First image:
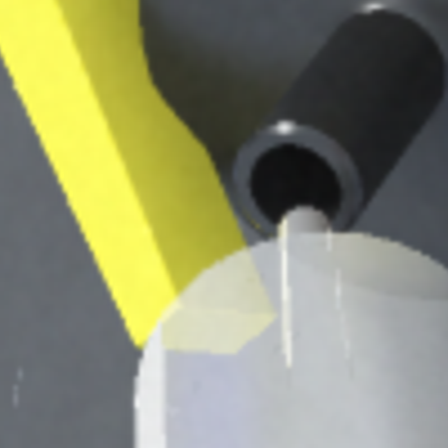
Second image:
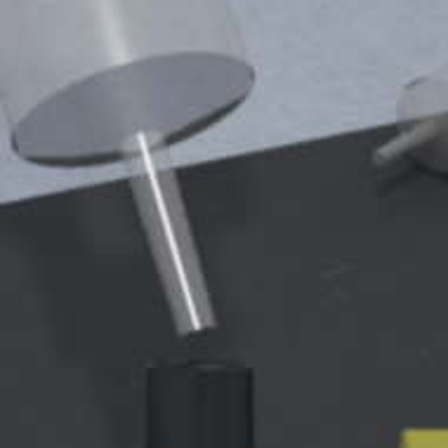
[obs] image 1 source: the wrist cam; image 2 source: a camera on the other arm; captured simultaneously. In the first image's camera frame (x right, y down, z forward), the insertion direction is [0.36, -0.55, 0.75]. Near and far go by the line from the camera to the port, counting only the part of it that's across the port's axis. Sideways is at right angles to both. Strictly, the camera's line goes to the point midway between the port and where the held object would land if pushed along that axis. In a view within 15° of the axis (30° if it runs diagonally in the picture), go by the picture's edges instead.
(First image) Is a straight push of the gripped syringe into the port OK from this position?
Not yet. Swing the gripped syringe's rear end 19° left and 12° away from the camera, pivoting on its tip. Move the gripped syringe 2.2 mm left. Then guide it straight in.
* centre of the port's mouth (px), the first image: (295, 188)
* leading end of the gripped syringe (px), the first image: (305, 229)
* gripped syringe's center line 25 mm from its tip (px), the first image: (324, 418)
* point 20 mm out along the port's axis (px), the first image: (194, 322)
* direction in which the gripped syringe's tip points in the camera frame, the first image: [-0.01, -0.59, 0.80]
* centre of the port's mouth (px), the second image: (200, 362)
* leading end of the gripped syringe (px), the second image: (198, 333)
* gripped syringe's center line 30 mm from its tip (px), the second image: (112, 44)
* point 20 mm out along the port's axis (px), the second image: (199, 140)
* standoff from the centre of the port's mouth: 2.6 mm
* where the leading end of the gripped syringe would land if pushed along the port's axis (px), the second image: (198, 361)
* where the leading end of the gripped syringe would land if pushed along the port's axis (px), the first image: (317, 213)
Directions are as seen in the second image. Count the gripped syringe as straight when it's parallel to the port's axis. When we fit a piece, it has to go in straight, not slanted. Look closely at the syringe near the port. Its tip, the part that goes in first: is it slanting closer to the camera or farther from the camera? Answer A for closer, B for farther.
A
